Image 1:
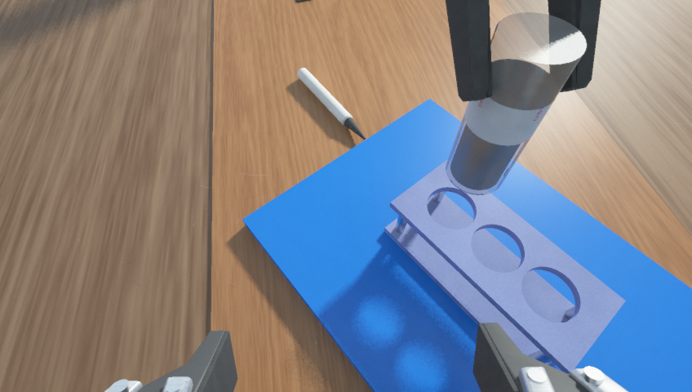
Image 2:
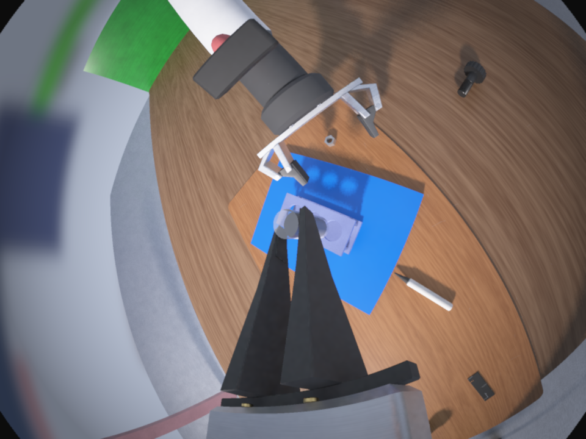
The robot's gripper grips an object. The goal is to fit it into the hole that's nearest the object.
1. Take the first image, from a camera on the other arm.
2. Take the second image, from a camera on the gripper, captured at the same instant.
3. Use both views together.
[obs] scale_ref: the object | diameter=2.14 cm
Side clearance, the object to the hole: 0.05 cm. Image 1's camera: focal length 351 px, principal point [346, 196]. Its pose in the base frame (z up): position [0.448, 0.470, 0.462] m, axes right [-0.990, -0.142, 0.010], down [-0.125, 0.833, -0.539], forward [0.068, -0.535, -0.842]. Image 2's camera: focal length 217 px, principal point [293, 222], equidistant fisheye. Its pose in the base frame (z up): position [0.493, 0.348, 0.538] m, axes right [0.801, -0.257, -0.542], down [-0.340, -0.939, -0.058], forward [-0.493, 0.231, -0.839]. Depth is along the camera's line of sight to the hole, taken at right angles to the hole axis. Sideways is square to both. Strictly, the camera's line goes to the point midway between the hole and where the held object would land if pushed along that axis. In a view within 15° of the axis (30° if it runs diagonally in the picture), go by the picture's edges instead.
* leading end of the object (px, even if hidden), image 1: [473, 172]
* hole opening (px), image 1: [451, 207]
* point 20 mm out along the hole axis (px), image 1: [464, 182]
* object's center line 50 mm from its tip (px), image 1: [529, 58]
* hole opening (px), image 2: [332, 230]
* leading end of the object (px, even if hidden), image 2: [318, 227]
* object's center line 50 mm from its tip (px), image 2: [289, 224]
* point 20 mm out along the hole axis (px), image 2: [324, 230]
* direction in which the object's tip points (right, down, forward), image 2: [0.52, 0.07, 0.85]
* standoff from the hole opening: 30 mm
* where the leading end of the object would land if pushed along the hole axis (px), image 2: [331, 228]
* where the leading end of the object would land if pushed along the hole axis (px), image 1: [452, 212]

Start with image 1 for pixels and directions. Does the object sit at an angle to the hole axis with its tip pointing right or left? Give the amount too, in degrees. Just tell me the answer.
right, 1°

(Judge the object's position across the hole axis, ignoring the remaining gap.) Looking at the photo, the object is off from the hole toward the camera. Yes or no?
Yes

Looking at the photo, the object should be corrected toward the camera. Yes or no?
No

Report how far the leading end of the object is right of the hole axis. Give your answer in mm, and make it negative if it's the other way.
1

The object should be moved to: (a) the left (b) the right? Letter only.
a
